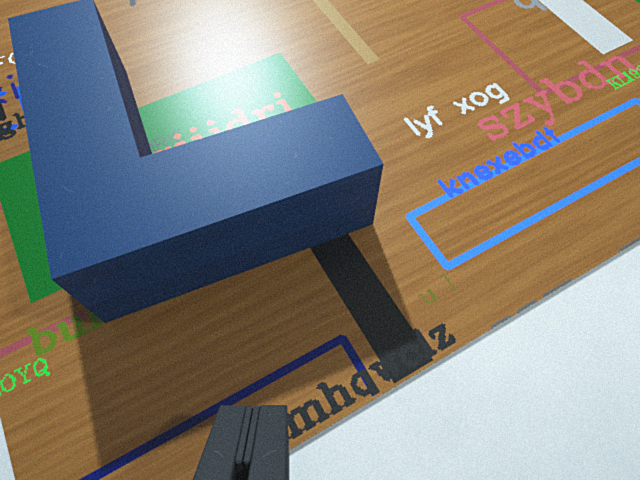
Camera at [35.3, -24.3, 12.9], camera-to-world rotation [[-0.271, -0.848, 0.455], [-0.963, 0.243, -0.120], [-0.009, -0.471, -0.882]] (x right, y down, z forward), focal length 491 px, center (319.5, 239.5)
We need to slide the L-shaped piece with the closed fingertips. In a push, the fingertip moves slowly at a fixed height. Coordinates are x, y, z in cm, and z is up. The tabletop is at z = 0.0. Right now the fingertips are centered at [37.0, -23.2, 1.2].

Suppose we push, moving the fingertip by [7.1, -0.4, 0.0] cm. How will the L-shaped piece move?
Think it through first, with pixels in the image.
The push goes from [255, 433] to [218, 177].
In the image, it goes mostly up.
The center of mass is at [159, 165]. Projected to the push's height, it's at [162, 171].
The push's line passes right of the center of mass.
Pushing up, right of the center of mass, turns it counterclockwise.
Answer: It slides, and turns counterclockwise by about 10° (seen from above).

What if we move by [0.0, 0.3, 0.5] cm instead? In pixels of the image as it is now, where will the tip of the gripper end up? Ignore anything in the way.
[237, 434]

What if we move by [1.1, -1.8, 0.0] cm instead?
[320, 361]

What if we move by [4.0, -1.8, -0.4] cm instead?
[291, 263]
